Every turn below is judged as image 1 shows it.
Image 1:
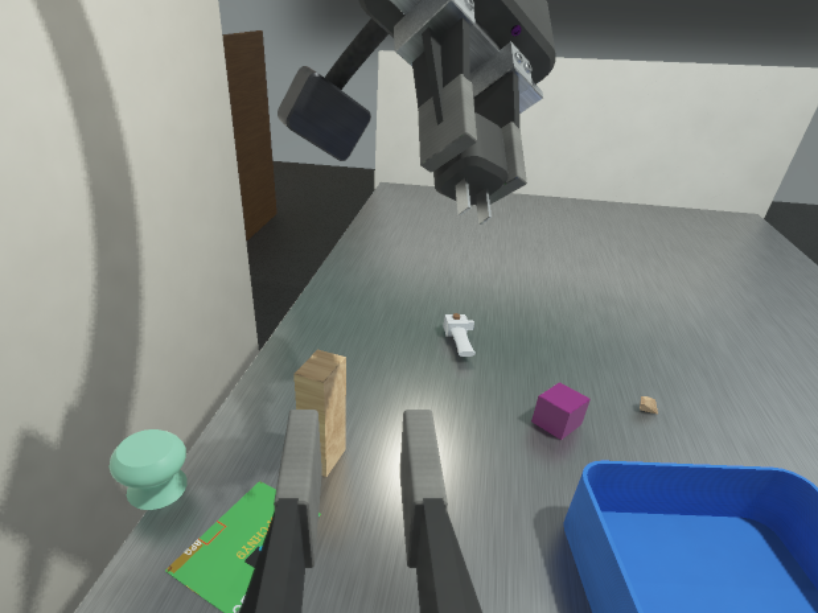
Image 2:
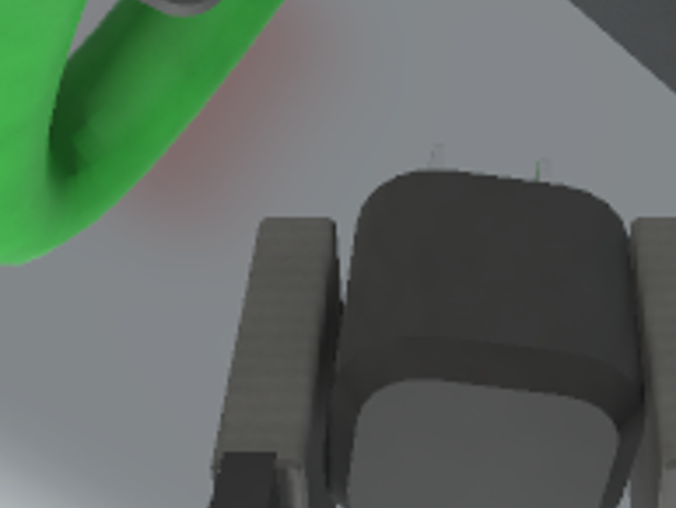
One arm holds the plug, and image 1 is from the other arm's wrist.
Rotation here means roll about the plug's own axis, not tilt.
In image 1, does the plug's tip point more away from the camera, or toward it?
toward

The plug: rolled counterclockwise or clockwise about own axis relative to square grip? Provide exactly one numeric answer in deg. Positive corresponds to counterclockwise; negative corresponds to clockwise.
9

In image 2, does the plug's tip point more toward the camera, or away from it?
away
